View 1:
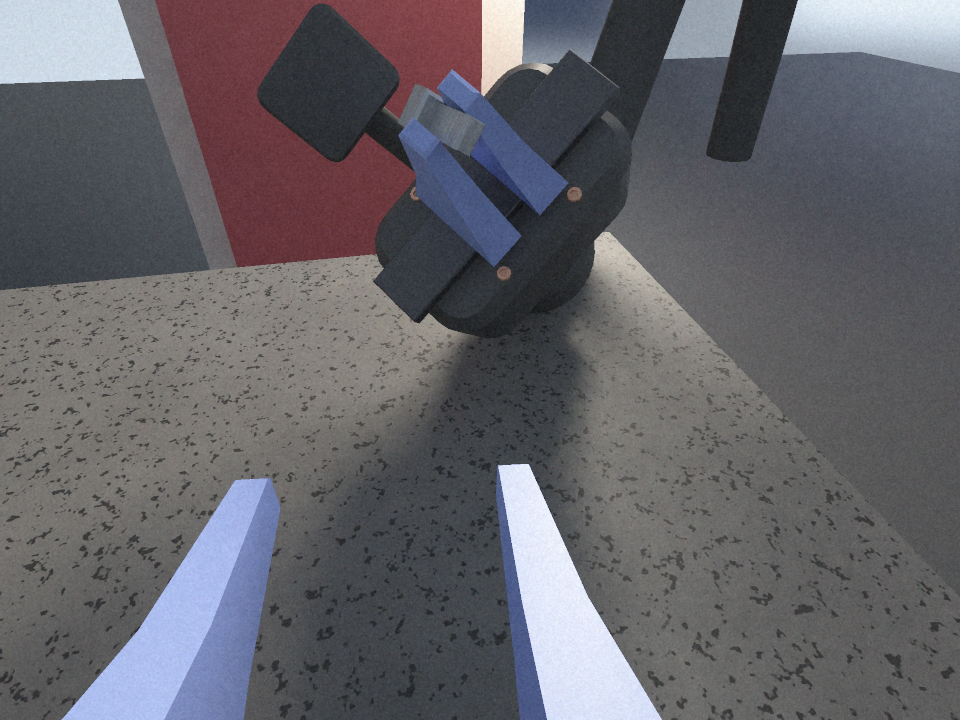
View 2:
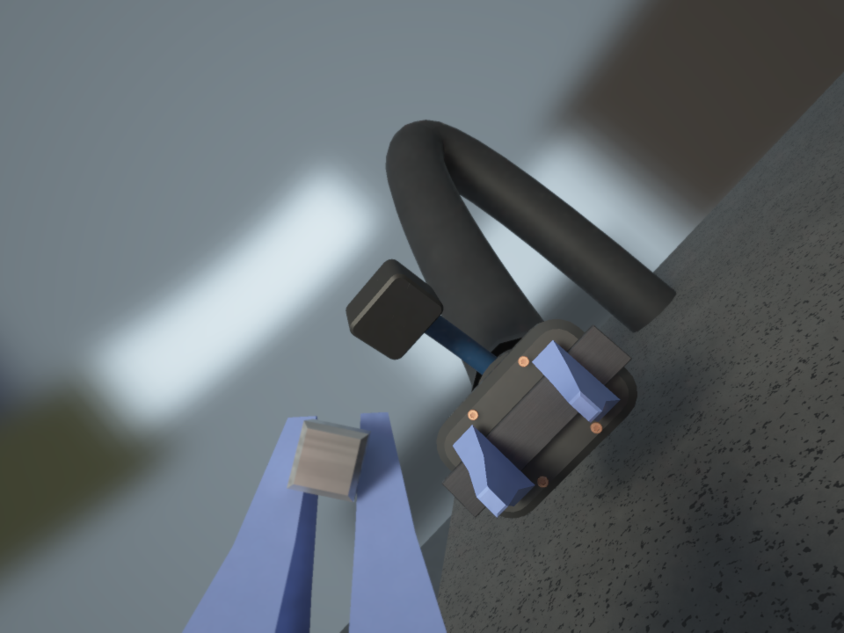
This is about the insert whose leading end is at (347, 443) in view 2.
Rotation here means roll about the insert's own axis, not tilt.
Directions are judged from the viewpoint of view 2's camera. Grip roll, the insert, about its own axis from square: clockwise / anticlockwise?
clockwise
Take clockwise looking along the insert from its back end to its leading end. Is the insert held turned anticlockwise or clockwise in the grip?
clockwise
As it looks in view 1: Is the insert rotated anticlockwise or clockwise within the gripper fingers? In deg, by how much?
15° anticlockwise
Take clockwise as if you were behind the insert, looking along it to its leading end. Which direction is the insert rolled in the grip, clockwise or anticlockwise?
clockwise
